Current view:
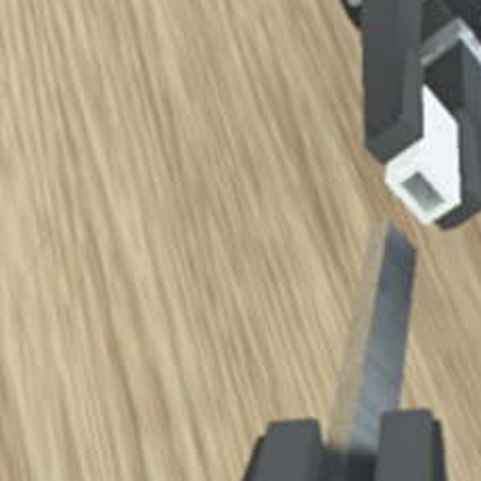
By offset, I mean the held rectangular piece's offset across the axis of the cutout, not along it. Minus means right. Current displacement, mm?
5 mm
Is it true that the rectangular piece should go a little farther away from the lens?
No
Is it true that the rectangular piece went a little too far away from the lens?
Yes
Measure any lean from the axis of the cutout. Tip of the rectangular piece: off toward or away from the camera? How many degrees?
Toward, 1.8°
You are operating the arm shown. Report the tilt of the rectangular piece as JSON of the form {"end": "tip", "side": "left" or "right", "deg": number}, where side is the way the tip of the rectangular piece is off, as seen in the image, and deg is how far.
{"end": "tip", "side": "right", "deg": 2.2}
